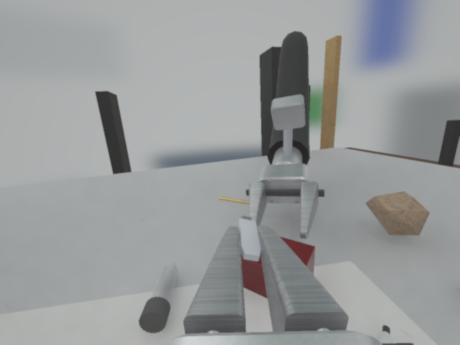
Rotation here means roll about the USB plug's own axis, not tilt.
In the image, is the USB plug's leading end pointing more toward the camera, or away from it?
Away
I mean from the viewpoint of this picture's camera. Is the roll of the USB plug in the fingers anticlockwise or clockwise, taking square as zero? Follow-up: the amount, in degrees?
14° clockwise
